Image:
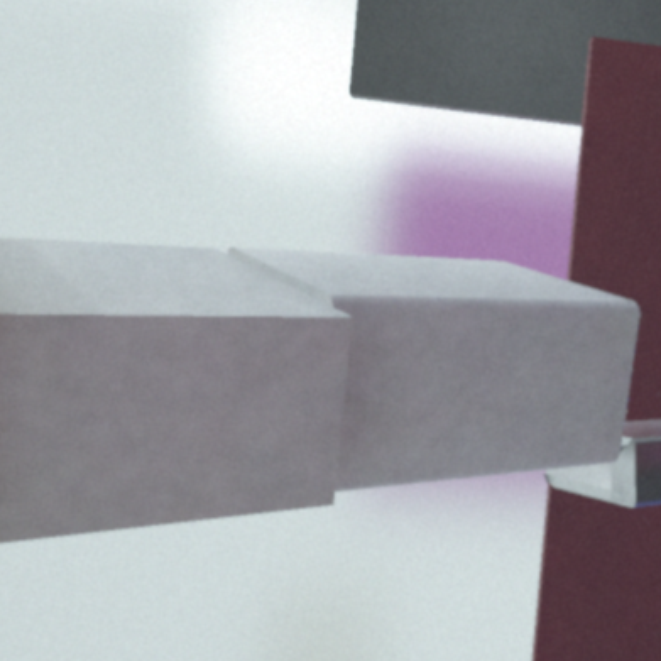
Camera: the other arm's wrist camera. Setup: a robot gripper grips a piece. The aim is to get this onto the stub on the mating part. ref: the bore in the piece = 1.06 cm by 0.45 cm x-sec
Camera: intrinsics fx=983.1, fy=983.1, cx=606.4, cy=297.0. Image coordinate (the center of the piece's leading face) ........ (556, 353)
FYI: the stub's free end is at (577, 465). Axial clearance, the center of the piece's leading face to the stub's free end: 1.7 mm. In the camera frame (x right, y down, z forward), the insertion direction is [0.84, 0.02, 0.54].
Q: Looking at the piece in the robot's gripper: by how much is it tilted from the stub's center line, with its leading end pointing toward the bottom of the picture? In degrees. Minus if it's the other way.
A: 0
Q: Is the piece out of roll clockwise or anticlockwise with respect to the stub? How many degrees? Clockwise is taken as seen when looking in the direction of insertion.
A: clockwise, 13 degrees
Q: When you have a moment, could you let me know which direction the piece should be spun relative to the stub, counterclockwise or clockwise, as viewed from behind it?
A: Counterclockwise
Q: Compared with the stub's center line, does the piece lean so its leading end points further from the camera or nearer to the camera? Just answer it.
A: further
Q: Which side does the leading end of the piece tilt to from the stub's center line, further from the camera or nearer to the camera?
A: further
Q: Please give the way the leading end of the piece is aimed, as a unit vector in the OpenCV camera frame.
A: [0.78, 0.02, 0.62]
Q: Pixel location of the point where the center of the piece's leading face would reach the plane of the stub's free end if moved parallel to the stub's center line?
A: (578, 353)
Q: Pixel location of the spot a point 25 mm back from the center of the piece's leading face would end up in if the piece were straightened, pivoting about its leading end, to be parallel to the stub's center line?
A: (124, 360)
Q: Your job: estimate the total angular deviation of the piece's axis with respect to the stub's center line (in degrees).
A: 6 degrees
